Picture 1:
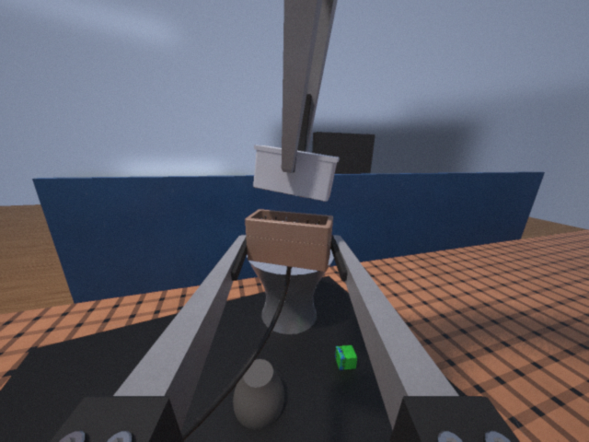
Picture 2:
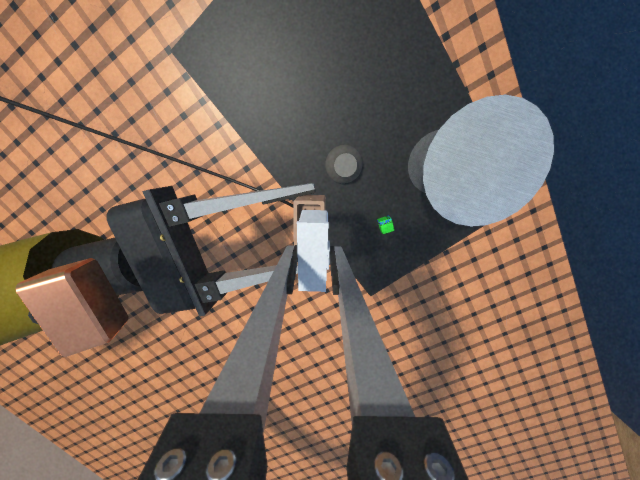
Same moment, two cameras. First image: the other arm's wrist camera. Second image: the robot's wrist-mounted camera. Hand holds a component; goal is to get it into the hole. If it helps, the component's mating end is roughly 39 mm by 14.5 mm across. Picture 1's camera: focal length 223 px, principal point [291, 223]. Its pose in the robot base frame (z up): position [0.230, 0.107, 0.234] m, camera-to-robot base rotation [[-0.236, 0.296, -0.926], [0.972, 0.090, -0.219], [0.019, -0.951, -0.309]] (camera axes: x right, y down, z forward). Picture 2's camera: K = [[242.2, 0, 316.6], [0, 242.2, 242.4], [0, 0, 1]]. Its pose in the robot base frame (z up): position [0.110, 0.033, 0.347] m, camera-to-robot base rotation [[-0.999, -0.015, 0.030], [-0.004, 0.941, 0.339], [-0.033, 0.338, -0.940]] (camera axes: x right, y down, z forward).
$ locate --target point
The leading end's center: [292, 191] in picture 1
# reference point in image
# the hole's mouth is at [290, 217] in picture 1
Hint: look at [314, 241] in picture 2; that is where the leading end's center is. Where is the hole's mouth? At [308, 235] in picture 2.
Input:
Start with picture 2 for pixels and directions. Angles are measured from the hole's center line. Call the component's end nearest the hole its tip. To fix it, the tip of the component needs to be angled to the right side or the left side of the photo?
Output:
It needs to be angled to the right side.
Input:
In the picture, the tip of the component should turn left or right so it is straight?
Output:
right
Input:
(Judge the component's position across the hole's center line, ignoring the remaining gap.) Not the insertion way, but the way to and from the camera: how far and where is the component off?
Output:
1.4 mm too close to the camera
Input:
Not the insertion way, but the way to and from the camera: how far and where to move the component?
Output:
1.4 mm farther from the camera
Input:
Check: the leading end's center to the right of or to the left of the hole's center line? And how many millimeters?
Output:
right, 4.5 mm
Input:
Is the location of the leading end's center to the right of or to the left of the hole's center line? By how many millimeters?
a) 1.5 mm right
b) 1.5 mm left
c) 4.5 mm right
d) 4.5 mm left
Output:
c
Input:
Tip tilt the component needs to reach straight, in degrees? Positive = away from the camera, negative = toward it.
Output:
+7°
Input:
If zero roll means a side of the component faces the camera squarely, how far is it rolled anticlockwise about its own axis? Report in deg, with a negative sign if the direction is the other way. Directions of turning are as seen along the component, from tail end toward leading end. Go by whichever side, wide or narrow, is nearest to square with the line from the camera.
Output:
+5
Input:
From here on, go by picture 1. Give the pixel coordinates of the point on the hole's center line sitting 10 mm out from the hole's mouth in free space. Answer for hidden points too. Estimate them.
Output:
[290, 198]
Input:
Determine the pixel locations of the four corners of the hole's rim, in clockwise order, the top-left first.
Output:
[249, 218], [260, 210], [328, 216], [325, 225]
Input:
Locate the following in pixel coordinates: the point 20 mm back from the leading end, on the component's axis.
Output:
[297, 152]
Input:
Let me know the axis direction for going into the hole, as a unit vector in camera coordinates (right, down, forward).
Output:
[-0.01, 0.94, 0.34]
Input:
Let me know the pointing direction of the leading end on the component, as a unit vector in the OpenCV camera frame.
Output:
[-0.14, 0.93, 0.34]
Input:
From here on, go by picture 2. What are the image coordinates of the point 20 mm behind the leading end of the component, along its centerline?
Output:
[312, 259]
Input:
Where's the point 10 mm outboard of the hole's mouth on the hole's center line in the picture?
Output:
[306, 240]
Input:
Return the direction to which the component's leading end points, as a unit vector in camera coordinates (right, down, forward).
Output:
[0.04, -0.46, 0.89]
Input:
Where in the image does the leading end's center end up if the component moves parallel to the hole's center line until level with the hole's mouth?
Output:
[315, 234]
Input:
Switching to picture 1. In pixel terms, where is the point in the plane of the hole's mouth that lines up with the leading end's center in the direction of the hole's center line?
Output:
[291, 214]
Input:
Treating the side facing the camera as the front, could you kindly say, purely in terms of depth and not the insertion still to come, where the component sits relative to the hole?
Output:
Behind it
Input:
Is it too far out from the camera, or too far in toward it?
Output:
Too far out from the camera, 4.6 mm.
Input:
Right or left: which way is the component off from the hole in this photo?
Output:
It's off to the right.
